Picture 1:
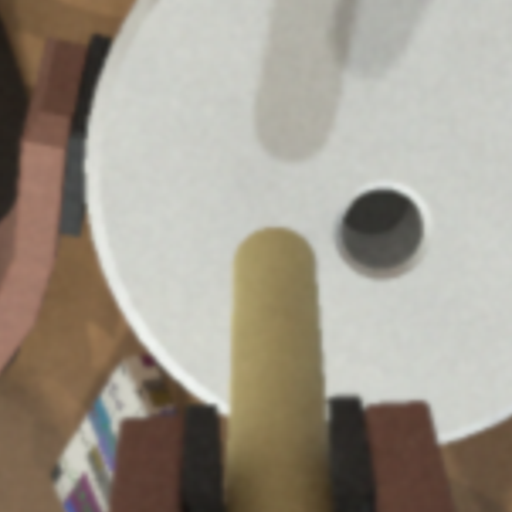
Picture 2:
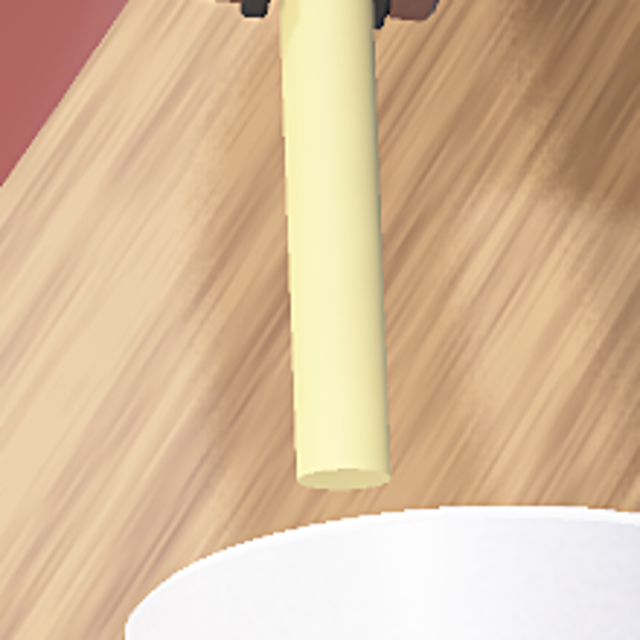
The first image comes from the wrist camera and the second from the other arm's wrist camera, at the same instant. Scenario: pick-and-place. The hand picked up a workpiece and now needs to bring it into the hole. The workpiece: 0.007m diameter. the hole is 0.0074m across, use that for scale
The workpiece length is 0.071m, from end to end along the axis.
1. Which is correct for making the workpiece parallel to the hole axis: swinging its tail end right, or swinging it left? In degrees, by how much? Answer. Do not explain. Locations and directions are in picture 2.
left, 1°
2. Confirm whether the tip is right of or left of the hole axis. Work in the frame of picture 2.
left
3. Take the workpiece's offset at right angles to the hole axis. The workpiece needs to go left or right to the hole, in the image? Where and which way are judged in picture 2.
Right
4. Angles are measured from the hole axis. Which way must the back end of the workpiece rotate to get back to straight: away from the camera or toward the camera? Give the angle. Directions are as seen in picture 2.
Away from the camera, 9°
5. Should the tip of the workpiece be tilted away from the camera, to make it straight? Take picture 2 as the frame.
No
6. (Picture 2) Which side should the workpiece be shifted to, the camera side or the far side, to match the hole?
The far side, 2.4 mm.
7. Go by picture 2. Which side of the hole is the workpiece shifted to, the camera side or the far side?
The camera side, 2.4 mm.
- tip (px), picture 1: [274, 266]
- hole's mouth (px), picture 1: [383, 231]
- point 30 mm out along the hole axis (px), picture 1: [413, 320]
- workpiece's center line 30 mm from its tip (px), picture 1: [278, 432]
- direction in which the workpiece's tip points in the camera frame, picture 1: [0.00, -0.51, 0.86]
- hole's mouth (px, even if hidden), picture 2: [476, 600]
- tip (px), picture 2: [344, 479]
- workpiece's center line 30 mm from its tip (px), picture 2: [329, 80]
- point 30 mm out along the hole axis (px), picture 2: [454, 233]
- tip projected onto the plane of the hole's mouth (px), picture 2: [349, 597]
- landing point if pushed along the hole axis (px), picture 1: [272, 241]
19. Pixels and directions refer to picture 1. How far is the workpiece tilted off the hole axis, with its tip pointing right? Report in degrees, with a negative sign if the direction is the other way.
0
